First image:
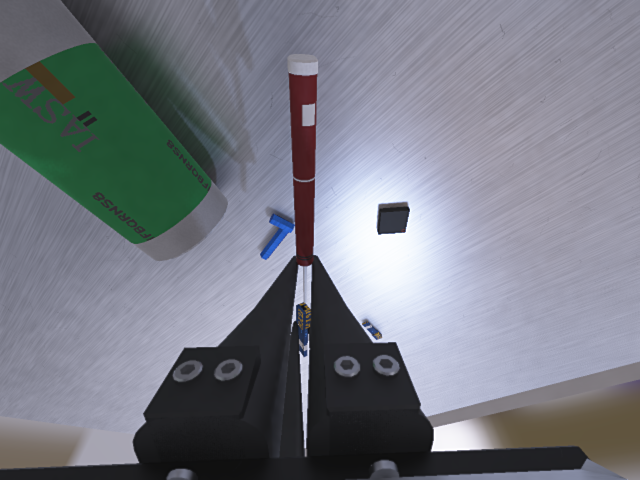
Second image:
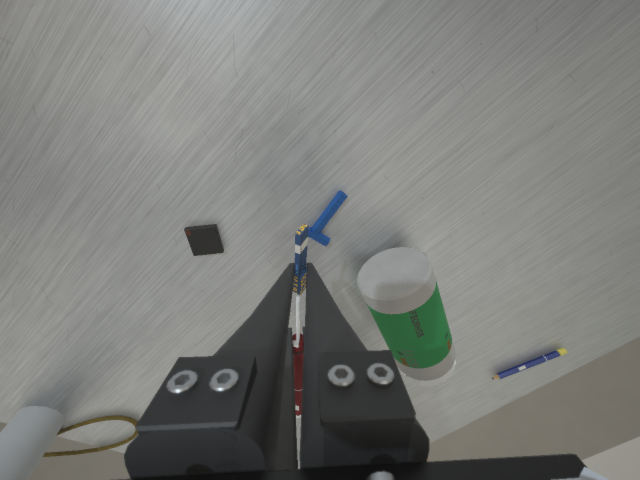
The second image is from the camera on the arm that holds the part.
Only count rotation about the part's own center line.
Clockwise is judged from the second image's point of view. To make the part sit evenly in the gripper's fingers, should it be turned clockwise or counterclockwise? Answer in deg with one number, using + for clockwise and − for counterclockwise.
-27
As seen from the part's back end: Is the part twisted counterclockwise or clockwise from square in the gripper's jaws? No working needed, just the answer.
Clockwise
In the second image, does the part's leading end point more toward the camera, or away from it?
Away
